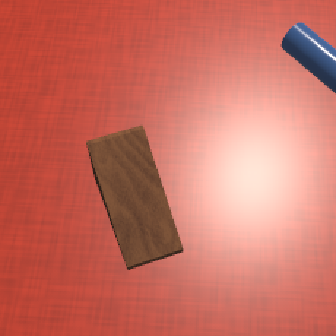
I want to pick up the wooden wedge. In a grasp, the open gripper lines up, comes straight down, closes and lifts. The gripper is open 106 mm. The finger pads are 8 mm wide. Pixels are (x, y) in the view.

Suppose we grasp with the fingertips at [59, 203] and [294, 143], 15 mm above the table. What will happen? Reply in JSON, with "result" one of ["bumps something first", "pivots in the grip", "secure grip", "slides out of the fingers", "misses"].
{"result": "secure grip"}
